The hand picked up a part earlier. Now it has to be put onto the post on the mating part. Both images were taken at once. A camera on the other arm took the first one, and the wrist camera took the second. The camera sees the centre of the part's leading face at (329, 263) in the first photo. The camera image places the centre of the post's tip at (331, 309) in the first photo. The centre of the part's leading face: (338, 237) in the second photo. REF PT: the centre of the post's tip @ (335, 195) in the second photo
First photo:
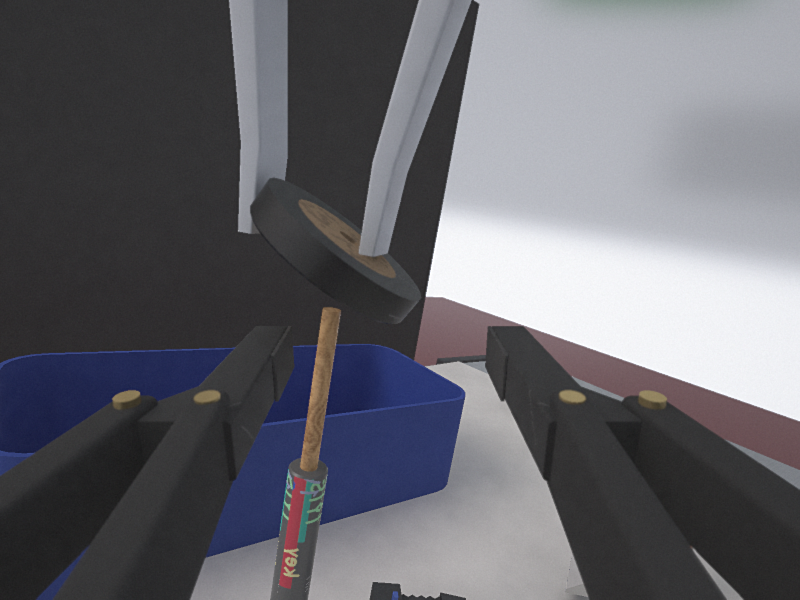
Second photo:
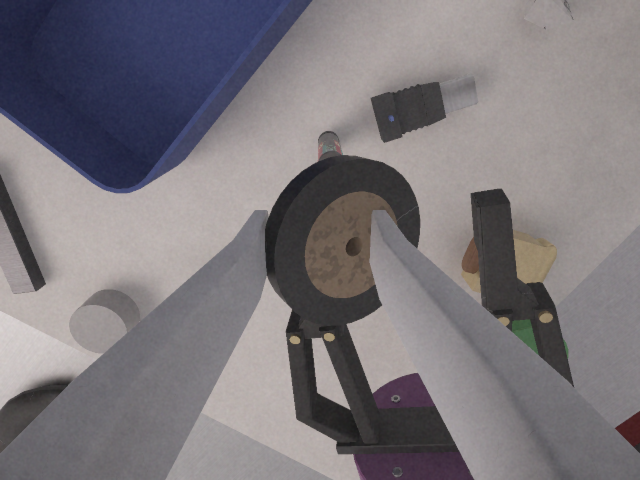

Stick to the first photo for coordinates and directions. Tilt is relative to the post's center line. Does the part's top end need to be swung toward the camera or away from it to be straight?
The top end needs to be swung away from the camera.

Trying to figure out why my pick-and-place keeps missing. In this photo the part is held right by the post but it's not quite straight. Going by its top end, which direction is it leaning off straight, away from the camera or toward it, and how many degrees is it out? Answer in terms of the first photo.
Toward the camera, 9°

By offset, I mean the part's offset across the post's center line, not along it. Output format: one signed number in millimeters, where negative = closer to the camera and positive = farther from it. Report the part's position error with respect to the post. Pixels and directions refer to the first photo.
-9.5

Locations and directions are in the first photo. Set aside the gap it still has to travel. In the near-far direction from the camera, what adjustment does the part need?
Move it farther from the camera.

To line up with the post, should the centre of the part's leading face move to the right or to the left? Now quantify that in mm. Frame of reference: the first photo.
Right, 2.7 mm

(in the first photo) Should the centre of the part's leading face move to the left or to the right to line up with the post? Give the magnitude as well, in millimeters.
Right, 2.7 mm

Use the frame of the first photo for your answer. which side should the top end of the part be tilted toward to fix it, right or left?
left

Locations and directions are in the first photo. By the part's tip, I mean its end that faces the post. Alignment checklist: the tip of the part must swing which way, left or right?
right
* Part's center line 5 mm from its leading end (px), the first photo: (340, 249)
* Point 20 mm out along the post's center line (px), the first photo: (341, 246)
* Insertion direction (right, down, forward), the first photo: [-0.16, 0.97, 0.18]
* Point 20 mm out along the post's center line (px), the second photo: (337, 212)
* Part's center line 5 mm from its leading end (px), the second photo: (346, 242)
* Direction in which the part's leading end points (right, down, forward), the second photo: [-0.50, -0.30, 0.82]
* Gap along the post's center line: 15.4 mm
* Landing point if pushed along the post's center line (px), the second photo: (336, 222)
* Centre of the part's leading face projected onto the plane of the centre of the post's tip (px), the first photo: (322, 315)
